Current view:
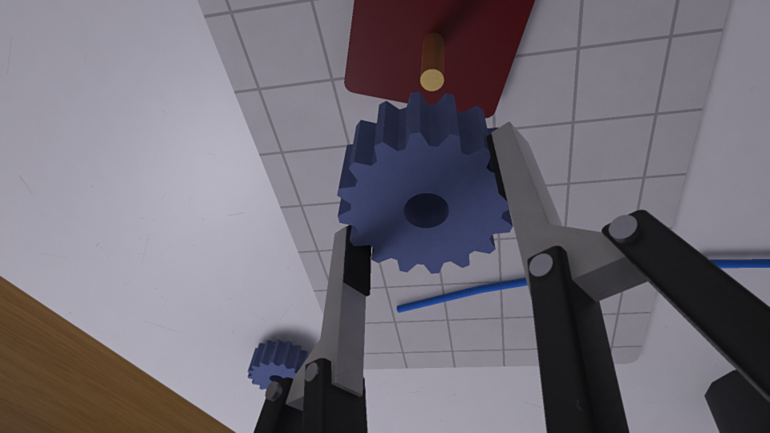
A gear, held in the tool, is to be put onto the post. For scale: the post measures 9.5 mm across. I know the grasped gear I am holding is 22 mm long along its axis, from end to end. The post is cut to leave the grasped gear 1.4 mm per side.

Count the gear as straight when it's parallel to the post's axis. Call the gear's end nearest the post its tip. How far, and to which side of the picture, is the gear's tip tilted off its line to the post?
2° to the left
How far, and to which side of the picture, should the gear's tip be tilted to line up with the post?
2° to the right
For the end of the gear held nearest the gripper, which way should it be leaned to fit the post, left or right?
left
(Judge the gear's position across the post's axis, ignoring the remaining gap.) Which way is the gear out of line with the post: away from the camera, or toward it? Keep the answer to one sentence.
It is out of line toward the camera.
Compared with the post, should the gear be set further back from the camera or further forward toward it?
Further back
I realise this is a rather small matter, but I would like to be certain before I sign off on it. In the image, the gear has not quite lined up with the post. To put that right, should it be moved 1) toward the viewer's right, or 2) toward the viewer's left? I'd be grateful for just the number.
1
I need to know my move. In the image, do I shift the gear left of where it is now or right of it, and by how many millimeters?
Right of it, 1.1 mm
